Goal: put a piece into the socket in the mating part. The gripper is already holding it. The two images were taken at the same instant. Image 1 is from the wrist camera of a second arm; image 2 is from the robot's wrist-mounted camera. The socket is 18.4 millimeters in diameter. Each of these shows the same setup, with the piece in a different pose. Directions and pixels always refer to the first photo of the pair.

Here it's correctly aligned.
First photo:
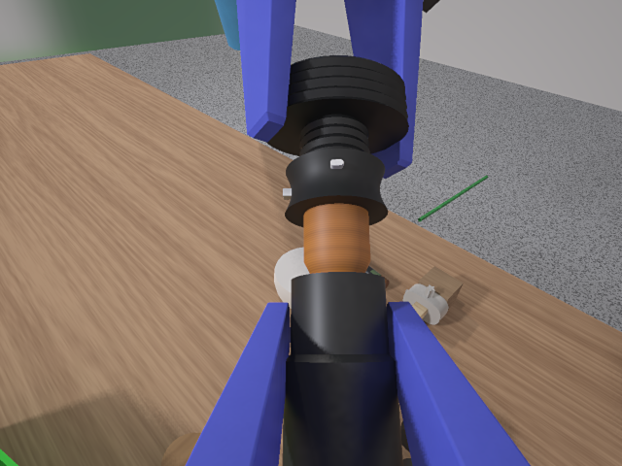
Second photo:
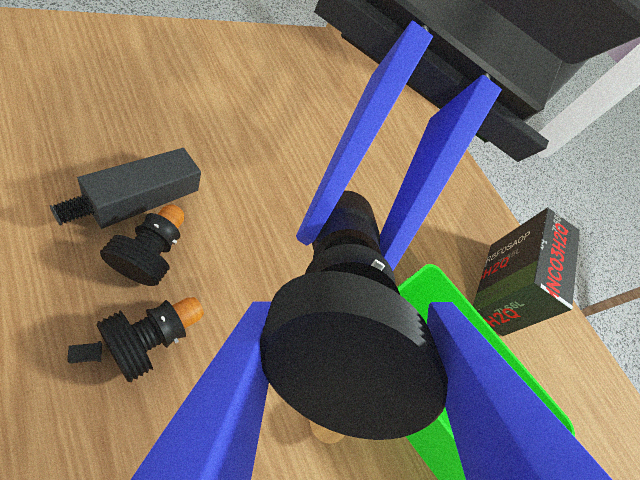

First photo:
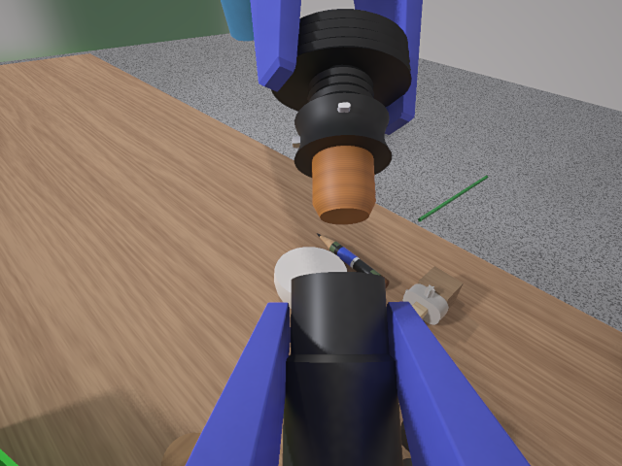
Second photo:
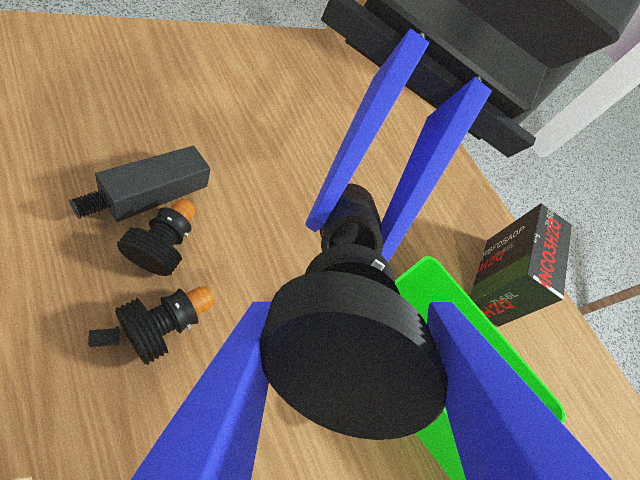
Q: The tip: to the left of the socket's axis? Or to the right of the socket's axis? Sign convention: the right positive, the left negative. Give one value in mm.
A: 2.3
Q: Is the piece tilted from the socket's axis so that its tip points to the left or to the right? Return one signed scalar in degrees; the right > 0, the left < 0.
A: 0
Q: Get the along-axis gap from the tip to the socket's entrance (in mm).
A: 18.3 mm

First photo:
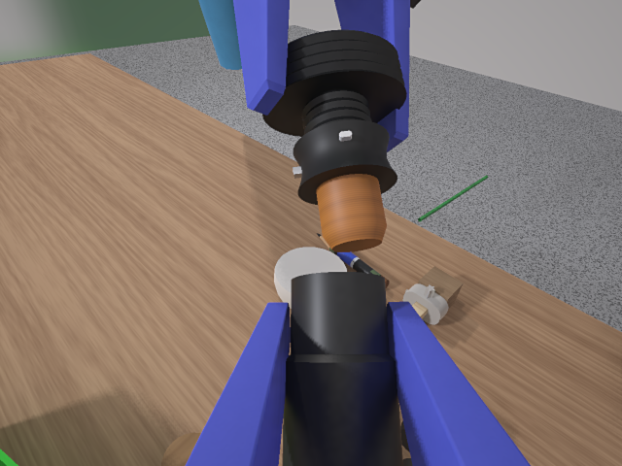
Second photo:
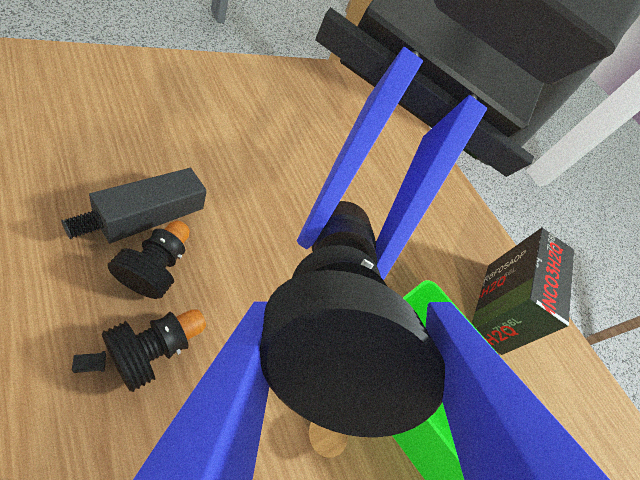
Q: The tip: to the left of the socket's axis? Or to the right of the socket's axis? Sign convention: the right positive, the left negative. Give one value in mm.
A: 5.5
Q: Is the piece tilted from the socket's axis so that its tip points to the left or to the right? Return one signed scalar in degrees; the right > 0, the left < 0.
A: 7
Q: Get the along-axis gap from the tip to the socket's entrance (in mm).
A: 9.8 mm

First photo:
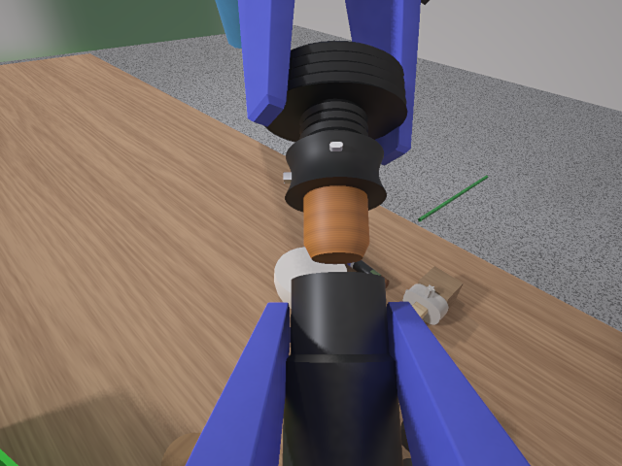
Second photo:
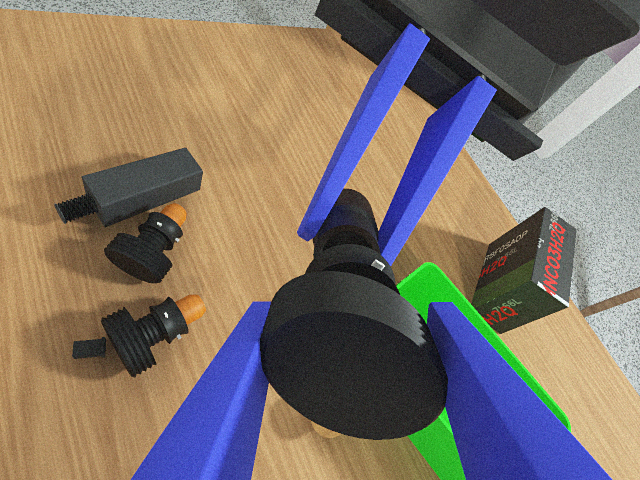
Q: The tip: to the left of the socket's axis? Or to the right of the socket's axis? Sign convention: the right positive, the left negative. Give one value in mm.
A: 0.0
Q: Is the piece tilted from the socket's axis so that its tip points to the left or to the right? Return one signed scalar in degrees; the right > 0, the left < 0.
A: 0
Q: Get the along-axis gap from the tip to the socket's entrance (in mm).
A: 6.0 mm
